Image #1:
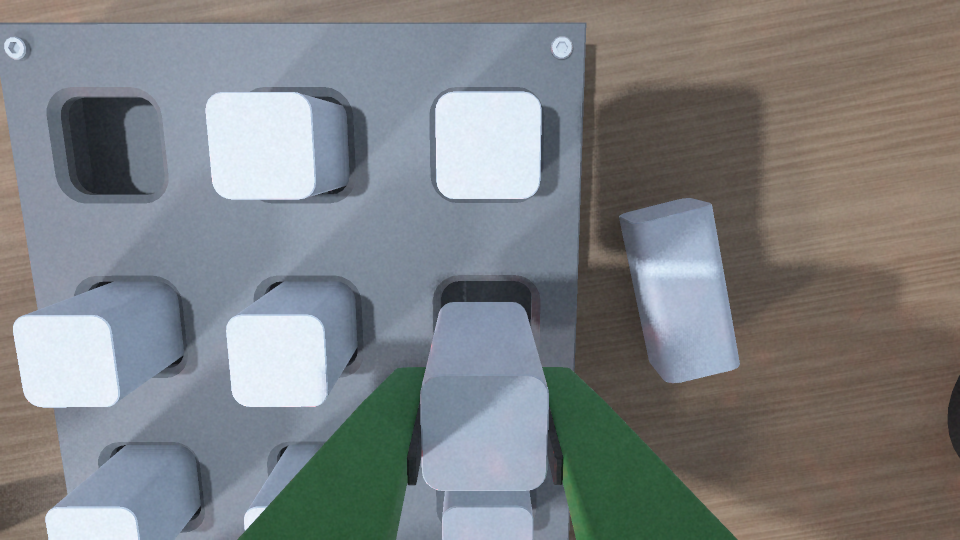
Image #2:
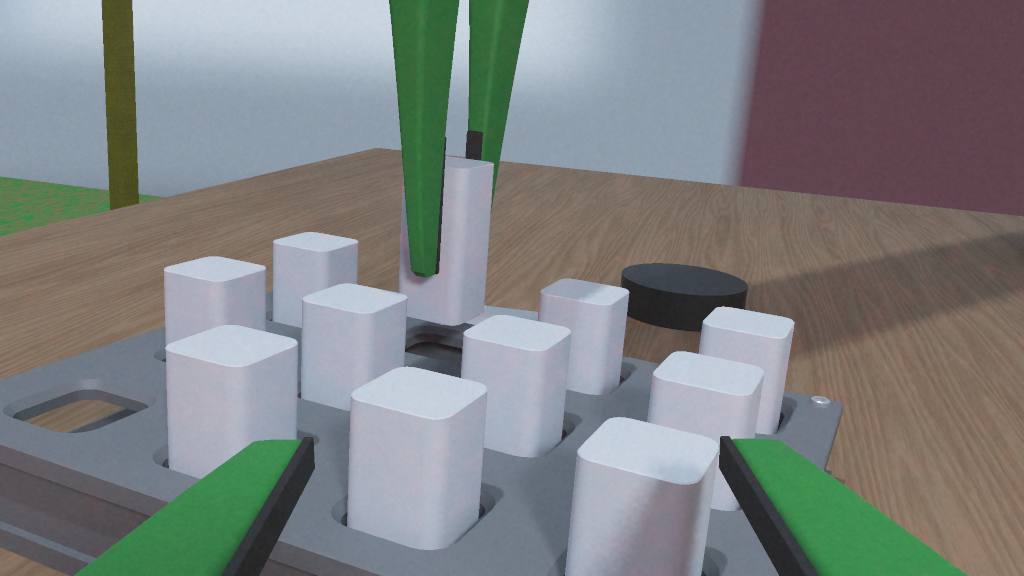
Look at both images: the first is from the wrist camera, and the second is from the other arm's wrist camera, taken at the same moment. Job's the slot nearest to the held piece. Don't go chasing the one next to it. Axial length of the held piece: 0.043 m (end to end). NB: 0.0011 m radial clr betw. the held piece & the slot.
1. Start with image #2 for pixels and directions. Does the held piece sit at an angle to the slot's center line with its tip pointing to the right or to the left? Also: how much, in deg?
0 deg
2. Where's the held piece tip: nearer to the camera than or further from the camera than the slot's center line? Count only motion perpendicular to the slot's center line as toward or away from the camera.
nearer
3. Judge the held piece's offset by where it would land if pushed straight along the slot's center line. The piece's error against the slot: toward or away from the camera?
Toward
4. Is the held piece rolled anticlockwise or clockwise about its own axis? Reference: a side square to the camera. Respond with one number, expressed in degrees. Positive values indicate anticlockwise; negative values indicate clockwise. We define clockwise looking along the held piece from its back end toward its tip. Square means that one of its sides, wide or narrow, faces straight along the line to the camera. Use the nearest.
-28
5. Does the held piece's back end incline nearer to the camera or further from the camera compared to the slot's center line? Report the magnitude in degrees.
0 deg
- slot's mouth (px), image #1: [486, 327]
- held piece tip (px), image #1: [482, 344]
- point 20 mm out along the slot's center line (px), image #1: [487, 355]
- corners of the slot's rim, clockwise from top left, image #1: [440, 282], [533, 282], [531, 370], [441, 370]
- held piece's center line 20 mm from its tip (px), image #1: [483, 377]
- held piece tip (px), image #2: [441, 312]
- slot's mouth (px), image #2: [438, 342]
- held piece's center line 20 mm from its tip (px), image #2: [445, 244]
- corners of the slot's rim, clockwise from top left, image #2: [384, 344], [423, 325], [489, 339], [453, 360]
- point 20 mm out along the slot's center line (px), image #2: [441, 275]
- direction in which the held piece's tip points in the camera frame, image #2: [-0.07, 0.96, 0.26]
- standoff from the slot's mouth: 9 mm
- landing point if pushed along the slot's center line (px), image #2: [439, 343]
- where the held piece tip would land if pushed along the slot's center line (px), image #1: [482, 331]
